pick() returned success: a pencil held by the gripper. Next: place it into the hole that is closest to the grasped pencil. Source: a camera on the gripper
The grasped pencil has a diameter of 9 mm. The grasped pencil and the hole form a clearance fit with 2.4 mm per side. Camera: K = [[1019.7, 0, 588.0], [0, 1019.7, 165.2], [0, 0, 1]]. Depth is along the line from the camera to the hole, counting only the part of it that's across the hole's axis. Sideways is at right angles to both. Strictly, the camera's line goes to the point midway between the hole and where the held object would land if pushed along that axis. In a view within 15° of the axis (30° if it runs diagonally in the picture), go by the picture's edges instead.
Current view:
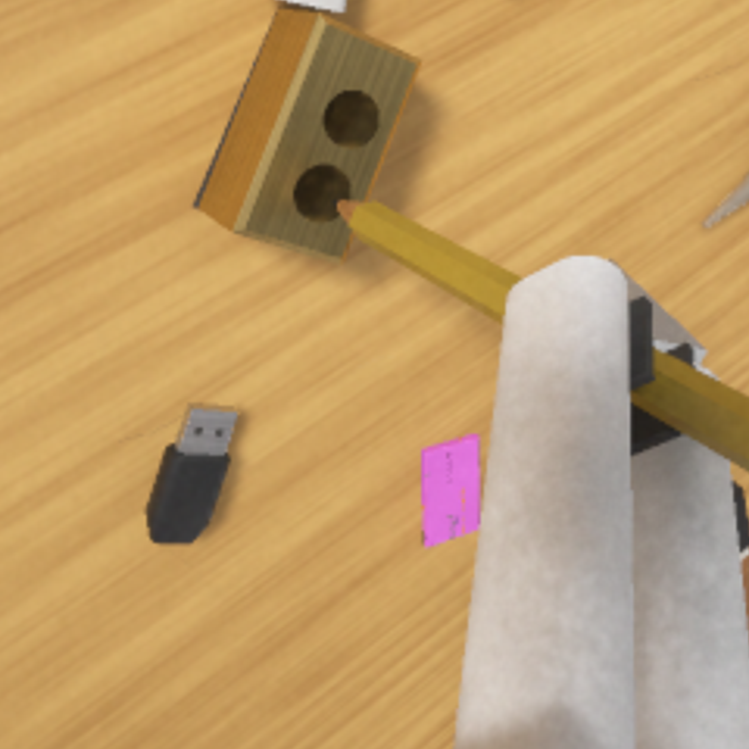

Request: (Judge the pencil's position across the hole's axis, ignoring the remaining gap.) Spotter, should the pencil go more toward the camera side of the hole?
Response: Yes
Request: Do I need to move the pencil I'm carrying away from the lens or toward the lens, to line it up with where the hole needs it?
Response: I need to move it toward the lens.
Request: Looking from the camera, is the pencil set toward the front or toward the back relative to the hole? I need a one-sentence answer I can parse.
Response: It is set toward the back.
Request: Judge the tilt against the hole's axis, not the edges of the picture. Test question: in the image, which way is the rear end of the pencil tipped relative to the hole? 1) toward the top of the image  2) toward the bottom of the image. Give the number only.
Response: 2
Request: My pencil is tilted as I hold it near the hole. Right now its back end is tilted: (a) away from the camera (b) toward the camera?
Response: a
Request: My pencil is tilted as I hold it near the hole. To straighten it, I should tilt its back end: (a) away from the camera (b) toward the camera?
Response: b
